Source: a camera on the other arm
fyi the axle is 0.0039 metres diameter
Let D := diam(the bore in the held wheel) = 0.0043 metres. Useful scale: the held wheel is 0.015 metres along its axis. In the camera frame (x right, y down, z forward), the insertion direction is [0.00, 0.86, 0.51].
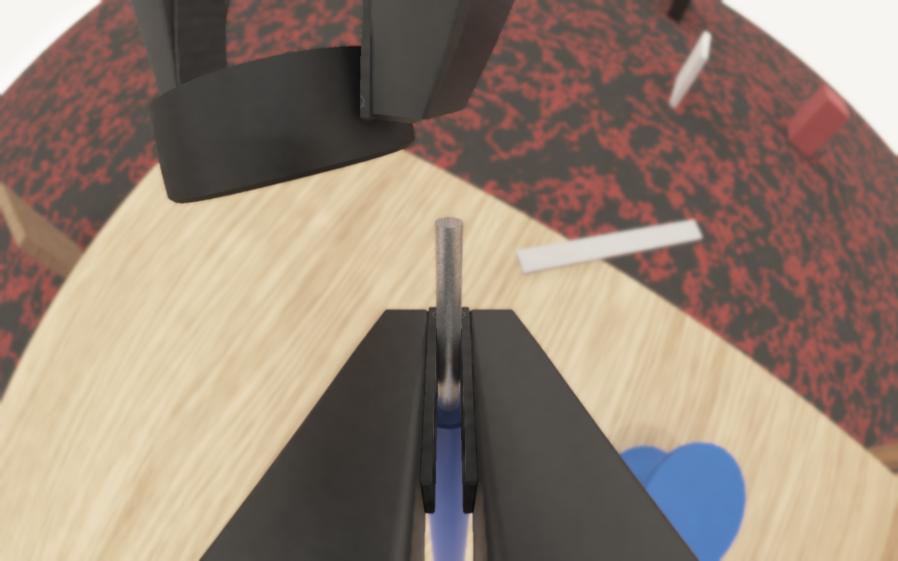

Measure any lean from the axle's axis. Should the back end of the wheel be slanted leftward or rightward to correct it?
It should be slanted rightward.
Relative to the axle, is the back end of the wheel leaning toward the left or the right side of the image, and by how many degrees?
Toward the left side, 5 degrees
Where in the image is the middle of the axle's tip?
(449, 222)
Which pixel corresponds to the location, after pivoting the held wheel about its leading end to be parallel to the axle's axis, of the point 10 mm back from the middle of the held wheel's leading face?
(284, 105)
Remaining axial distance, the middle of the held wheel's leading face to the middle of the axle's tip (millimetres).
6 mm
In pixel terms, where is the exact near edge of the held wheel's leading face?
(262, 188)
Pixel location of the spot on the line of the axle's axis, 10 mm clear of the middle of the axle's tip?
(449, 148)
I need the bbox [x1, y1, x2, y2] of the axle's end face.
[434, 216, 463, 227]
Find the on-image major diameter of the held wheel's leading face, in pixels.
254 px
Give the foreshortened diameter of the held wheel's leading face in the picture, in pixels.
26 px
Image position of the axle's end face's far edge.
(445, 217)
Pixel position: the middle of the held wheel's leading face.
(290, 164)
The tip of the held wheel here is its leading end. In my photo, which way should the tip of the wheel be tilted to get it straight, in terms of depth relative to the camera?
Away from the camera
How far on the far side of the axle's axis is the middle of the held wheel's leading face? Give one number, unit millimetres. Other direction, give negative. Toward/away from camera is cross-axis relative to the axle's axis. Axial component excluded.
18
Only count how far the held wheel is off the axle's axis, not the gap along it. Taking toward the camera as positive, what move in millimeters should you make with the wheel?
18 mm
